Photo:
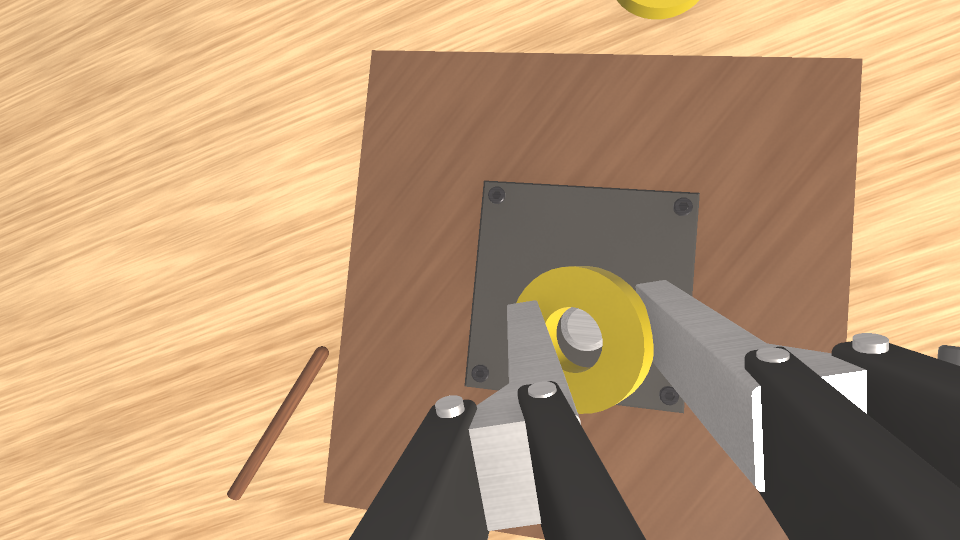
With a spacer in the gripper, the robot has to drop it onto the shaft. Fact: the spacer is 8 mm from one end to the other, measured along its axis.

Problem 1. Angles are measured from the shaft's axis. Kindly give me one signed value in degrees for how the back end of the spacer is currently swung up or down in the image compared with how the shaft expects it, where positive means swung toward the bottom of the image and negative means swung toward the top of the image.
+4.8°

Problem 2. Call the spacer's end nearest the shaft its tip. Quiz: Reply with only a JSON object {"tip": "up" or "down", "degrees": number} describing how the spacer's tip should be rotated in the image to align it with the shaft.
{"tip": "down", "degrees": 4.8}

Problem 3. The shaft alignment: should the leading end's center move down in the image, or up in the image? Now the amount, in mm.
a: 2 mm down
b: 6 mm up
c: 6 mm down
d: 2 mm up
d

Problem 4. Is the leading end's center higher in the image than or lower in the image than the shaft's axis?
lower

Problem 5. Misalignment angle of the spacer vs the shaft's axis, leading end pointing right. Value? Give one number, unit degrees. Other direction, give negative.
28.0

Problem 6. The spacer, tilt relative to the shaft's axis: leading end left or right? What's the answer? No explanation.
right

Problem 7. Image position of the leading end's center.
(584, 335)

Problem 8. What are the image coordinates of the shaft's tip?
(586, 325)

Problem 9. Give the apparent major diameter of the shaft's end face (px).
39 px

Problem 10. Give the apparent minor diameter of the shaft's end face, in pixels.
38 px

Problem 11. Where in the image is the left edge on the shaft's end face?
(567, 325)

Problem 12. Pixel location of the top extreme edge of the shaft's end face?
(586, 306)

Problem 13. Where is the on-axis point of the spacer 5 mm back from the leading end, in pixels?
(576, 338)

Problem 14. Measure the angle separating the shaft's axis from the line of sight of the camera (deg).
3.8°

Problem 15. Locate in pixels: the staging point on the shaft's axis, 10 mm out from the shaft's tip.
(588, 327)

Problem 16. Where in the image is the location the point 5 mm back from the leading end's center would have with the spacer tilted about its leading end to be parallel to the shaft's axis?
(585, 337)

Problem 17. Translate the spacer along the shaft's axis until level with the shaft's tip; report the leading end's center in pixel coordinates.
(581, 331)
